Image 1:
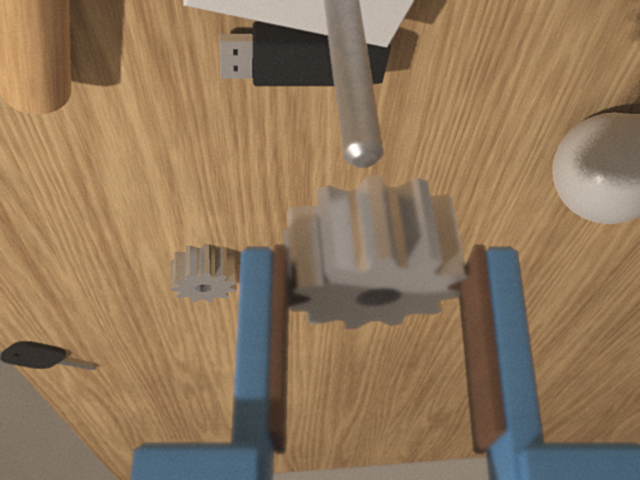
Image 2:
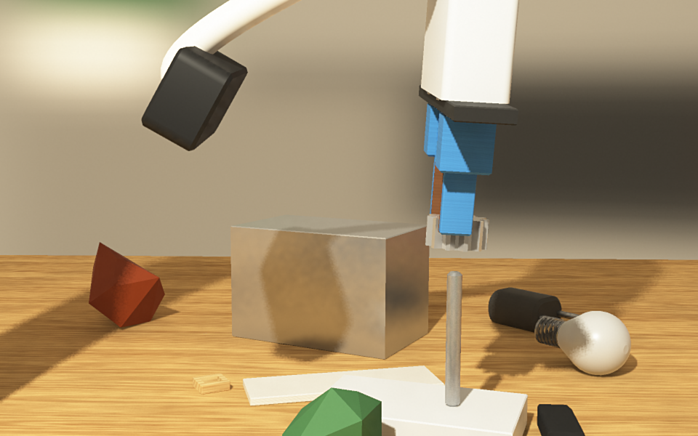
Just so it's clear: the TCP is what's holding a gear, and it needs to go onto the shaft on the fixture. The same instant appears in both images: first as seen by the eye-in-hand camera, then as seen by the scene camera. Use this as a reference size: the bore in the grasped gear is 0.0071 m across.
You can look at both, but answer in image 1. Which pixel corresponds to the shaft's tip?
(364, 160)

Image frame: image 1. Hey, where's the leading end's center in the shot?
(368, 220)

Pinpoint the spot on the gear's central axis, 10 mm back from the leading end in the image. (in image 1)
(375, 277)

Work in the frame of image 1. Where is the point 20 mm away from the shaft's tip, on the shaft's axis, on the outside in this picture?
(379, 265)

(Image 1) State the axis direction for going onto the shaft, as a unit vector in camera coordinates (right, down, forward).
[-0.09, -0.86, 0.50]

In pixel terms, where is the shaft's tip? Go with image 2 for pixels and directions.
(454, 271)

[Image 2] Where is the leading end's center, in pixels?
(455, 246)

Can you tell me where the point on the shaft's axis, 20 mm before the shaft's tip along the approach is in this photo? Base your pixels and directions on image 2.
(455, 228)

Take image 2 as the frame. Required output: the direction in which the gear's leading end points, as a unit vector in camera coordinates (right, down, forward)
[-0.06, 0.99, 0.13]

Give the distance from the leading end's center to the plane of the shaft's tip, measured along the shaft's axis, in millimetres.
11.7 mm

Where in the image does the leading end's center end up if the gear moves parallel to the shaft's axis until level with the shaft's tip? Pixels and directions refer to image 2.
(455, 272)

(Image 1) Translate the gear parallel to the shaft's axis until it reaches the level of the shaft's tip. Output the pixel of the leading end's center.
(360, 161)

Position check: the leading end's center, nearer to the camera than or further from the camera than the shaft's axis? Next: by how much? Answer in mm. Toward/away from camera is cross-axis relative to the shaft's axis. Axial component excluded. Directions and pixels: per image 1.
further, 0.1 mm

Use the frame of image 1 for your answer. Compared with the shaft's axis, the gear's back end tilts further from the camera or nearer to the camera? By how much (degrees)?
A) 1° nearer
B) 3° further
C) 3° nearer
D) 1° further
B

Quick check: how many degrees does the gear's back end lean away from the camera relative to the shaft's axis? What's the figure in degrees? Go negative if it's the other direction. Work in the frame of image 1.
3

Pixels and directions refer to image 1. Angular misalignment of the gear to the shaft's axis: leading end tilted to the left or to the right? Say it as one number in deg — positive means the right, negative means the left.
0

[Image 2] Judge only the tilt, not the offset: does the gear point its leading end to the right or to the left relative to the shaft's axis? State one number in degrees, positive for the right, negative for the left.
-3
